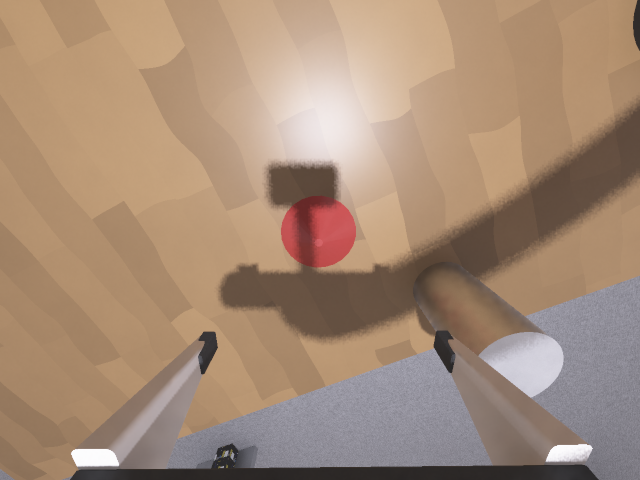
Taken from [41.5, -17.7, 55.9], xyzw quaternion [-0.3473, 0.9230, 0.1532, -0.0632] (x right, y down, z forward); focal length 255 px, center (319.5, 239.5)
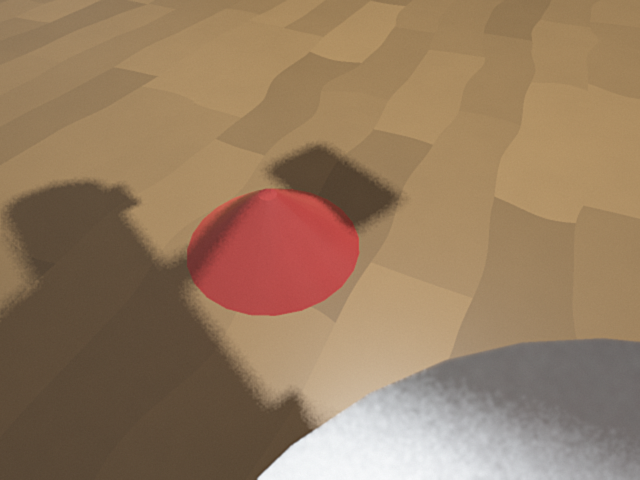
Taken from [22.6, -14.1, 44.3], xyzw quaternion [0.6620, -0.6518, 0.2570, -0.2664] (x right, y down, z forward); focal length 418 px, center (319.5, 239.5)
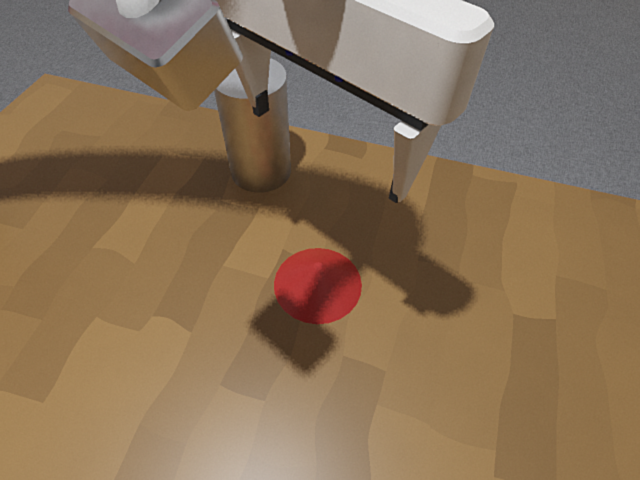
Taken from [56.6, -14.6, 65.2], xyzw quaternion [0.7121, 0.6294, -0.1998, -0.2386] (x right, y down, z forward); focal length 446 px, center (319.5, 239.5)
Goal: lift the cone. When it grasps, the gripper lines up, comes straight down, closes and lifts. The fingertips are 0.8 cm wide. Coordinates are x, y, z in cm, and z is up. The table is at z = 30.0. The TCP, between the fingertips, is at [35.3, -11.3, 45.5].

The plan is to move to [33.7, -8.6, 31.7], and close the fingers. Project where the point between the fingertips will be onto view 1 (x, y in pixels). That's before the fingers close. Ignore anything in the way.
[316, 271]

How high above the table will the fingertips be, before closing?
1.7 cm

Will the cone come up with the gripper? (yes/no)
no
